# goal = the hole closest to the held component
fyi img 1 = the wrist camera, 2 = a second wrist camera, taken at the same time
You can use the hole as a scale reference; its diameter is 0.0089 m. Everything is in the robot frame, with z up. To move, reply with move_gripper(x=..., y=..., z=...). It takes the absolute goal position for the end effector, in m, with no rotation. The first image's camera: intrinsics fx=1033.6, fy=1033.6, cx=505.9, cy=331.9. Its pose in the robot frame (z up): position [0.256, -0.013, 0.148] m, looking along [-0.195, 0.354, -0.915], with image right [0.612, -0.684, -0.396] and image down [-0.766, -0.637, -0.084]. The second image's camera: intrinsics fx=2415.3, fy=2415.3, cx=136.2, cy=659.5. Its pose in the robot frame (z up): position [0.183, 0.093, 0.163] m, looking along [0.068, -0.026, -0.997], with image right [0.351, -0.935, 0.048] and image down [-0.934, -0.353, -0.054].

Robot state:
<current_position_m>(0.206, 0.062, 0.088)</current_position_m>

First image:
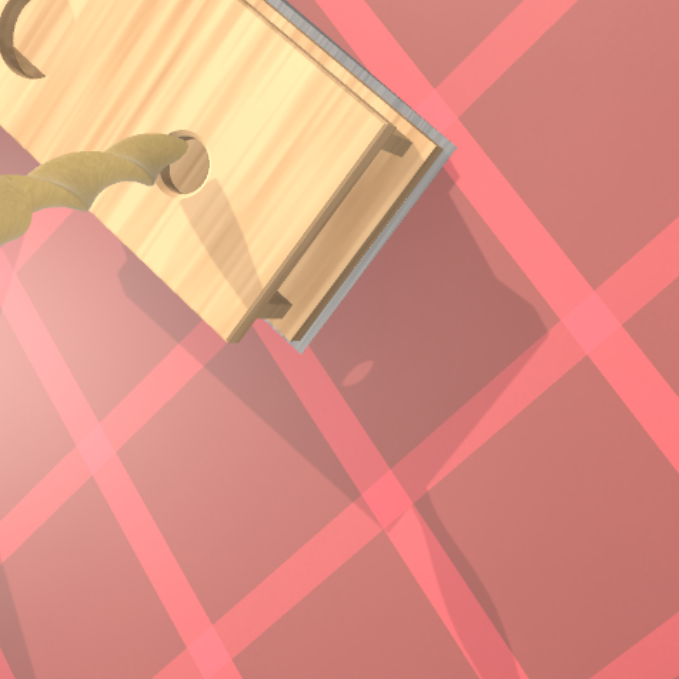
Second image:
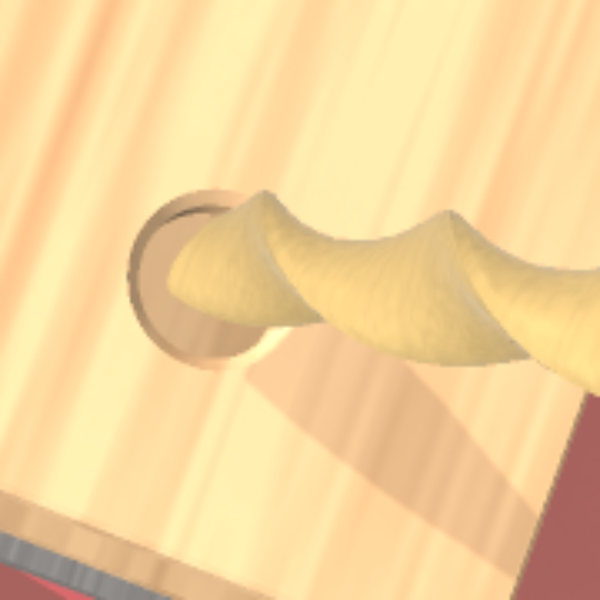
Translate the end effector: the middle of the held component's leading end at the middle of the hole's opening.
move_gripper(x=0.205, y=0.061, z=0.085)
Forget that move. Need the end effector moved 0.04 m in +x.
move_gripper(x=0.246, y=0.062, z=0.088)
